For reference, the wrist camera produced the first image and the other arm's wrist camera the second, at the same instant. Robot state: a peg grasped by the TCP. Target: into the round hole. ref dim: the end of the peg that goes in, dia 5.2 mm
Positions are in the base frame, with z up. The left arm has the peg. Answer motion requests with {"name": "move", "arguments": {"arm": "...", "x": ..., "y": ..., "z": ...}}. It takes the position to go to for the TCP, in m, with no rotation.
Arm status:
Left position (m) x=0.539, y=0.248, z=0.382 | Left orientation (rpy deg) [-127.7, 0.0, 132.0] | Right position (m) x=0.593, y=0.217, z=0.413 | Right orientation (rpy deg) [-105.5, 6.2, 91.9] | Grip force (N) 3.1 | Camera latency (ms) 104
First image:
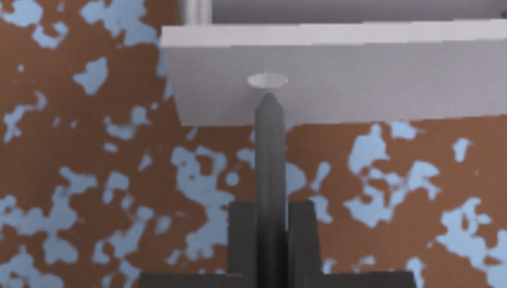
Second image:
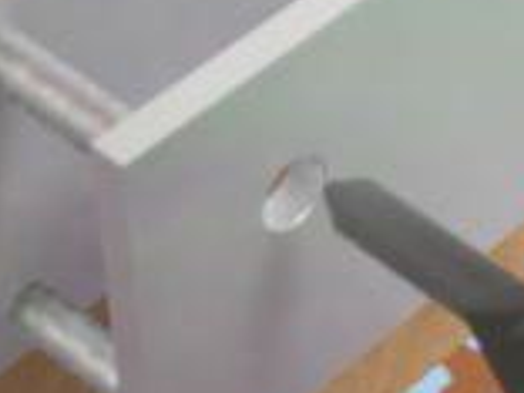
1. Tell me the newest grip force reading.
3.1 N
